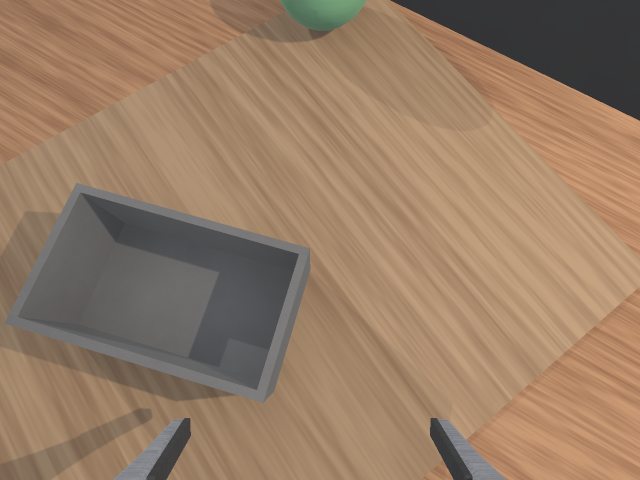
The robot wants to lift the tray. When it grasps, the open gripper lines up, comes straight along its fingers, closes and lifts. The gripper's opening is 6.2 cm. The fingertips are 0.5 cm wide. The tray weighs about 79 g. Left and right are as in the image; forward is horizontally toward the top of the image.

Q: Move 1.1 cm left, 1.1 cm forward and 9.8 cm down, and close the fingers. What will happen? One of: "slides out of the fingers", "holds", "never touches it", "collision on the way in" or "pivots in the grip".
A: collision on the way in
